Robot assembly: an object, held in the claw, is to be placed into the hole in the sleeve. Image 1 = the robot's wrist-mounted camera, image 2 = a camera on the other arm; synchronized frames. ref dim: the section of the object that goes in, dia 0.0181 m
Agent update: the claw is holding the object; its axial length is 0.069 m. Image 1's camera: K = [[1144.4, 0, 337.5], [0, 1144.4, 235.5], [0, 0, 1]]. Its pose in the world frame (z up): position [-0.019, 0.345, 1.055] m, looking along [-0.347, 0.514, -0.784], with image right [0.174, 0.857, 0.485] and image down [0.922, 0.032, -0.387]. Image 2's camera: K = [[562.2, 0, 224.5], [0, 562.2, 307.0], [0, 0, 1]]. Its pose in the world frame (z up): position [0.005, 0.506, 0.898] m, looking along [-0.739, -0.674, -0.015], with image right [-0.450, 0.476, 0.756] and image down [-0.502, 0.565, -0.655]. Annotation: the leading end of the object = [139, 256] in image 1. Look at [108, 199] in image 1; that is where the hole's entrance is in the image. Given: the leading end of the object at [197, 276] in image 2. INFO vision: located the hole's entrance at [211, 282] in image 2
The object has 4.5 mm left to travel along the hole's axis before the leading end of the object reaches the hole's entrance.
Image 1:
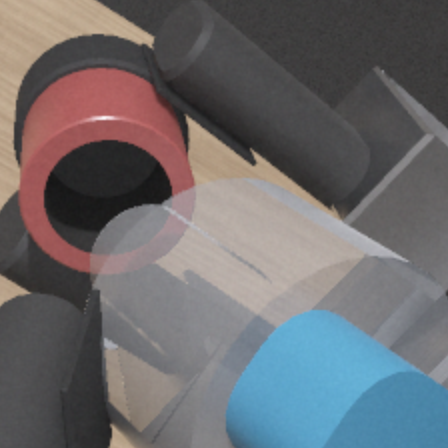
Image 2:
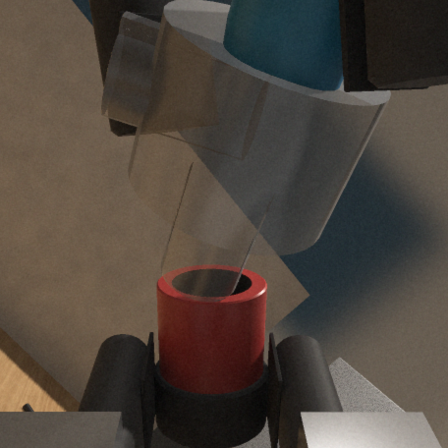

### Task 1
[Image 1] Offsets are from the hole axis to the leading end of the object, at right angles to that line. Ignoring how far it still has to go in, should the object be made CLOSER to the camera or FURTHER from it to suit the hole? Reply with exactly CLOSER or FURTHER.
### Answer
CLOSER

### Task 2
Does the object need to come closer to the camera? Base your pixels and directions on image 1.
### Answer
Yes.

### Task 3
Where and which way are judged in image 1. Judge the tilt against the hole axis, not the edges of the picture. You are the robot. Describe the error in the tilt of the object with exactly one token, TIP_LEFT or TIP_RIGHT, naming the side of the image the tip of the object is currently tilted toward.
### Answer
TIP_LEFT

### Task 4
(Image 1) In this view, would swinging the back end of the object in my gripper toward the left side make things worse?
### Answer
No
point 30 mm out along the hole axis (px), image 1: [118, 290]
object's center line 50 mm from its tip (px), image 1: [324, 402]
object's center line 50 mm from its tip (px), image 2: [275, 61]
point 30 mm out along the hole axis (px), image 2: [212, 158]
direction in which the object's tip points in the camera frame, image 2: [-0.30, 0.73, 0.62]
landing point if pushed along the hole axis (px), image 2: [197, 294]
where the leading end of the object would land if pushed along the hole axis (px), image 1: [137, 243]
